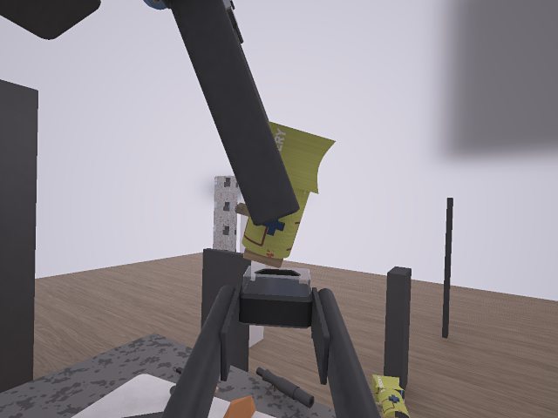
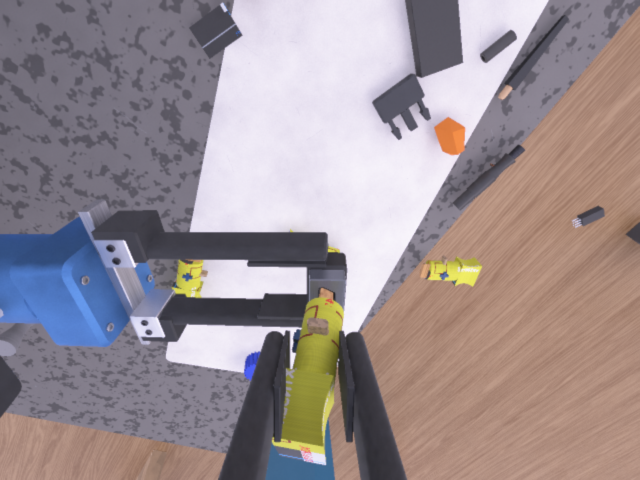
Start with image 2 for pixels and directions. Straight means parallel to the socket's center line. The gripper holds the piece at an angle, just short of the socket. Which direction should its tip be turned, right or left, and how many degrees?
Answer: Left, 10 degrees
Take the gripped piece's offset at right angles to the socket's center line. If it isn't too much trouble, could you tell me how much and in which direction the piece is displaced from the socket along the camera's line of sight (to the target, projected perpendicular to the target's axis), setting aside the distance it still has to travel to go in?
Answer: 8.0 mm toward the camera
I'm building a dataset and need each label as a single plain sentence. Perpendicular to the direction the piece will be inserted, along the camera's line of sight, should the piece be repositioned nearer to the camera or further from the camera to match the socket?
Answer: It should be repositioned further from the camera.
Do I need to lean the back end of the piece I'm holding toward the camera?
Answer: Yes.
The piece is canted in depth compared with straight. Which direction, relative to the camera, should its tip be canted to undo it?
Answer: Away from the camera
